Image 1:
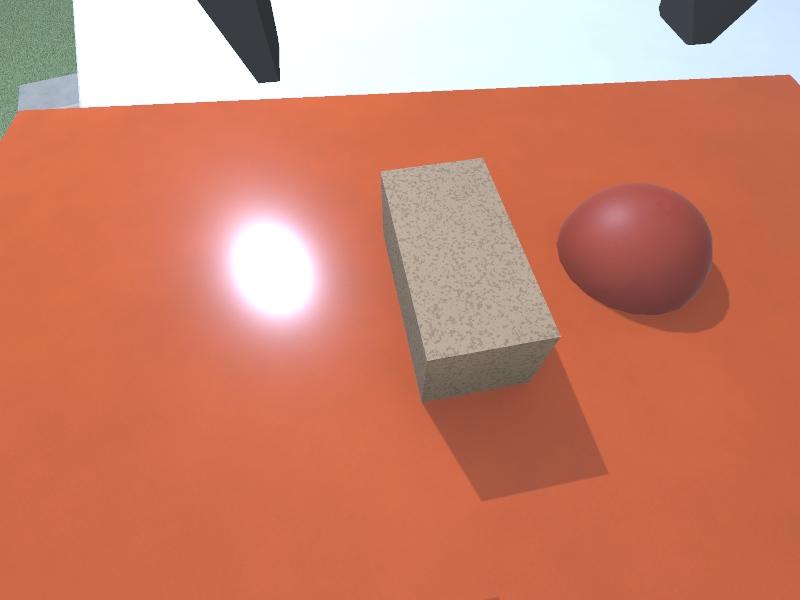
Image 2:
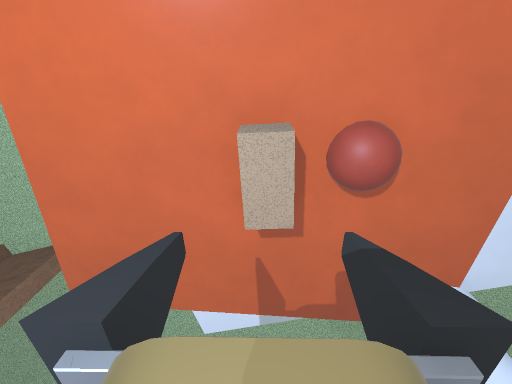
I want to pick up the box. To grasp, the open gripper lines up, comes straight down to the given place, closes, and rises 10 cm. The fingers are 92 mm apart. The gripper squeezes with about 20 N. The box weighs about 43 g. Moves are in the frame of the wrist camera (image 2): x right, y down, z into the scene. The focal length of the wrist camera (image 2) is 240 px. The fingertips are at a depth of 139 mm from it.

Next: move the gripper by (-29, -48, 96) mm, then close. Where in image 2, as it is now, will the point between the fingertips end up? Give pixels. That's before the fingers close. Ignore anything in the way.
(230, 173)

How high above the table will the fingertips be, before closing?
11 mm

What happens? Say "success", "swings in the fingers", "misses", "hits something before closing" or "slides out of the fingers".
hits something before closing
